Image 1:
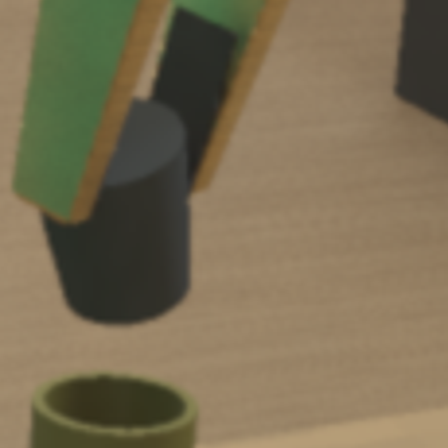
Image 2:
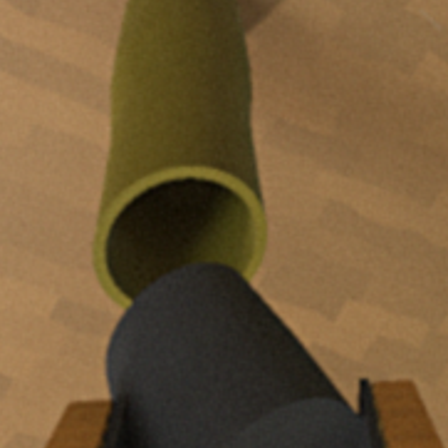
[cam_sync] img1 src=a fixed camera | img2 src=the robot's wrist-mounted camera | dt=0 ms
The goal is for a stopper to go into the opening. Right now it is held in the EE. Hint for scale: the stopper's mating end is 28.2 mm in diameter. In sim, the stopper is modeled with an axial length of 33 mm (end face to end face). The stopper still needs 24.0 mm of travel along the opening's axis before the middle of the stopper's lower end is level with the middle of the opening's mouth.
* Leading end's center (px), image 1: (127, 287)
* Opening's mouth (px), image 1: (115, 402)
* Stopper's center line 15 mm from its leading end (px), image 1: (117, 222)
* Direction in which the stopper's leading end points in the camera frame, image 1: [0.11, 0.67, 0.73]
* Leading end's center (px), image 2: (182, 334)
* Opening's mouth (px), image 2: (182, 245)
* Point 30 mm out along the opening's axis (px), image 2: (182, 370)
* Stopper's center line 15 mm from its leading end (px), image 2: (217, 403)
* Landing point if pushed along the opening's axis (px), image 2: (182, 239)
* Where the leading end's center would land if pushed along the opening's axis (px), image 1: (119, 403)
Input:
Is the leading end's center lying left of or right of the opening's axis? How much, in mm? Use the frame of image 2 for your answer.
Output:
0 mm
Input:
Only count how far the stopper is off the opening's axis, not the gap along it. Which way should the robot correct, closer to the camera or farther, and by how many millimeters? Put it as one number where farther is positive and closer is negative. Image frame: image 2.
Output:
+1 mm
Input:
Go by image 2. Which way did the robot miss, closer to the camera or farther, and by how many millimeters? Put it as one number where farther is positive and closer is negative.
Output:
-1 mm
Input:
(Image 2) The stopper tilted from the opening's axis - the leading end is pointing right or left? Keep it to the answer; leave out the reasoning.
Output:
Left
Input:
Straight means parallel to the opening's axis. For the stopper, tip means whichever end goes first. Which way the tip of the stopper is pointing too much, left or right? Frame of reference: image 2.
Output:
It points too much to the left.
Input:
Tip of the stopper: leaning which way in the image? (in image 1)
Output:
Right
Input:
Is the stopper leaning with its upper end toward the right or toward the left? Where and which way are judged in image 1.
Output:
Its upper end is leaning toward the left.
